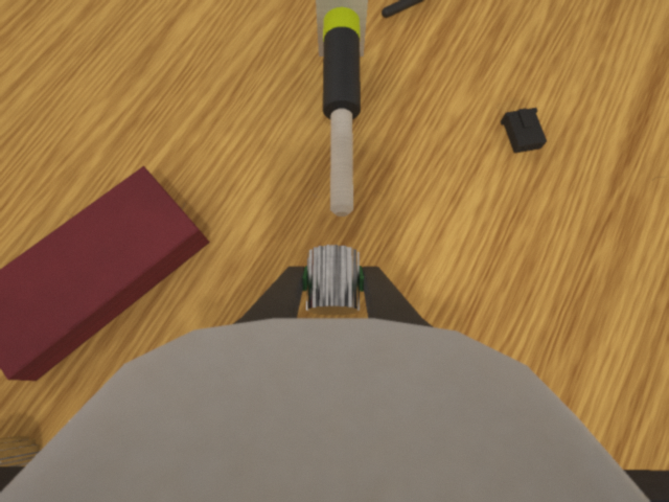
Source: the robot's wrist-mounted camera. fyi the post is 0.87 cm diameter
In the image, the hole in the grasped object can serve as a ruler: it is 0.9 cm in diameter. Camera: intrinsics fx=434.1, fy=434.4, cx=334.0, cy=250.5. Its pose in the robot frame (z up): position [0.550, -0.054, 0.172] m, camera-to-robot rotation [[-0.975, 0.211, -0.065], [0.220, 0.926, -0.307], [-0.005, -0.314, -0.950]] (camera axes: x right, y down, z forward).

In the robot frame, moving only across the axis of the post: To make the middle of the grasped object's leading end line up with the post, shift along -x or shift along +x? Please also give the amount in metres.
-x, 0.003 m
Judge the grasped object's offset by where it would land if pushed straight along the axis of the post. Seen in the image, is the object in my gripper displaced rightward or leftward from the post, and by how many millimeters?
Leftward, 3 mm
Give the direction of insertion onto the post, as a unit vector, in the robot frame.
[-0.22, -0.97, 0.00]
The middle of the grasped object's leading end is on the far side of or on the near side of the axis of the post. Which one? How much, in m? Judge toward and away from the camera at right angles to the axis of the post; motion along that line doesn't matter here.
near side, 0.002 m
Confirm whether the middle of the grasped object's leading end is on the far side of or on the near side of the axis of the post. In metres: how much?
near side, 0.002 m
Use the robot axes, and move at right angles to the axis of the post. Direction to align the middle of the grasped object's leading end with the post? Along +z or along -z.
-z
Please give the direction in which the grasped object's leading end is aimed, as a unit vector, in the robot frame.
[-0.22, -0.97, 0.00]
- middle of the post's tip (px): (341, 214)
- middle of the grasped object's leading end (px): (333, 253)
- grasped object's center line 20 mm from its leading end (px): (333, 308)
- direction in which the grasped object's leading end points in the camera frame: [0.00, -0.95, 0.31]
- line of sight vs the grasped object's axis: 72 deg
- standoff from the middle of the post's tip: 0.016 m
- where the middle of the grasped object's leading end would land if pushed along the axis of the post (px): (333, 212)
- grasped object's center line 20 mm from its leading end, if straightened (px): (333, 308)
